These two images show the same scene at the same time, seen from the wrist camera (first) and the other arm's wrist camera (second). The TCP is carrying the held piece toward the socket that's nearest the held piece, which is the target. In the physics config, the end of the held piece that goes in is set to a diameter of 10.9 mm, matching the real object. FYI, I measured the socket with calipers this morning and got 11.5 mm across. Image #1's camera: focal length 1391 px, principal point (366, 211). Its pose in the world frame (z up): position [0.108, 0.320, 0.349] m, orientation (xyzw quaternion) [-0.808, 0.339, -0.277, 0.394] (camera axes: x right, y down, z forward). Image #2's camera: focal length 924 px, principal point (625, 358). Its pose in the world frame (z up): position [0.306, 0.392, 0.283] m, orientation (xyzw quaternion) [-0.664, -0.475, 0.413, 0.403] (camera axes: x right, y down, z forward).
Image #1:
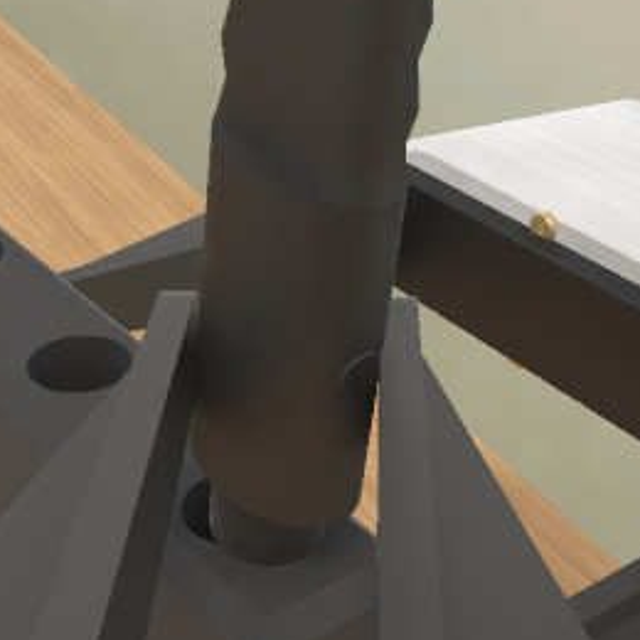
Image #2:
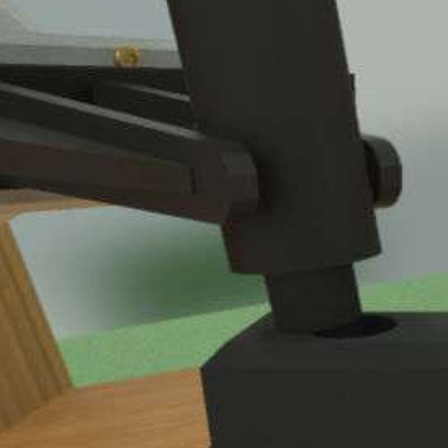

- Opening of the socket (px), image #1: (241, 507)
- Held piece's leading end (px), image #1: (267, 524)
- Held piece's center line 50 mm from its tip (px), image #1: (321, 32)
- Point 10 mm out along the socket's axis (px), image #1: (242, 421)
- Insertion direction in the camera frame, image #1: [-0.05, 0.89, 0.45]
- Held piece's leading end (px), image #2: (319, 321)
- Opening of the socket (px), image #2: (352, 326)
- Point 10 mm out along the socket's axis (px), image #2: (345, 249)
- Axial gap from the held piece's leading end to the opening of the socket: 0.7 mm
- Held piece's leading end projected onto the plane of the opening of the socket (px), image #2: (320, 326)
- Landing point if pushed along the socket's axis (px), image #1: (267, 530)
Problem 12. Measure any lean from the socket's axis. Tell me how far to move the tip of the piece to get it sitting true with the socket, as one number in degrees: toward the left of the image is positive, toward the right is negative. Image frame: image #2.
5°
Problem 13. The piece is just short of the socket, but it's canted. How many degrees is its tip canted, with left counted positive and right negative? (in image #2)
-5°
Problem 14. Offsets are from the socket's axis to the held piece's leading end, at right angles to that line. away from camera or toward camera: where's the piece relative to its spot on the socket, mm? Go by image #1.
toward camera, 3.3 mm
